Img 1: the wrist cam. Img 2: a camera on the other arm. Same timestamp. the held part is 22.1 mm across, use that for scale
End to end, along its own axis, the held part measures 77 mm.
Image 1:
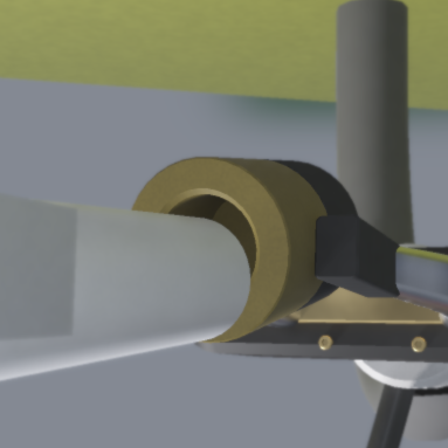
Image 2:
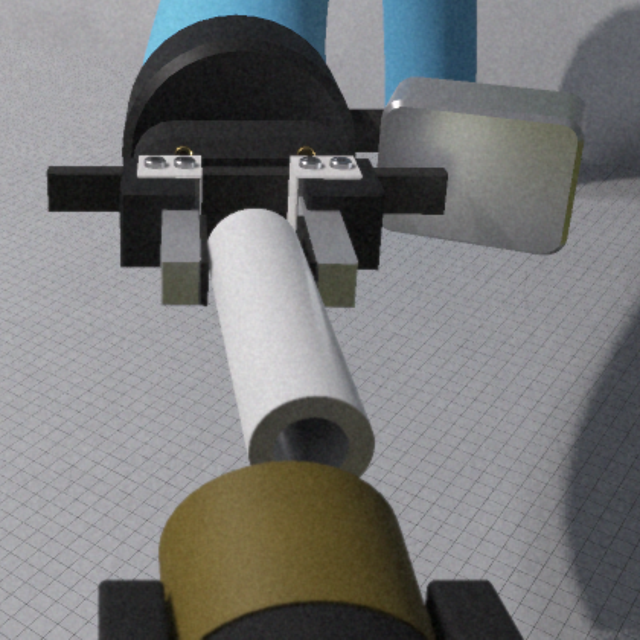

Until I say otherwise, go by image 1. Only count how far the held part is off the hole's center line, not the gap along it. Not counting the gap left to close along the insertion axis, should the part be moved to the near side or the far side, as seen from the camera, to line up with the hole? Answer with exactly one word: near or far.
far
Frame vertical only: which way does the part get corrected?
Toward the top
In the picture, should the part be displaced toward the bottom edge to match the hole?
No
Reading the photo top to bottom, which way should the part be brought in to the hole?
Toward the top
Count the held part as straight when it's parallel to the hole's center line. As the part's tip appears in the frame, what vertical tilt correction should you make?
Tip tilted up
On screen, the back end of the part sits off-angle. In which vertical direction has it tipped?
Up
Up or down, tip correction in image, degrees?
Up 6°
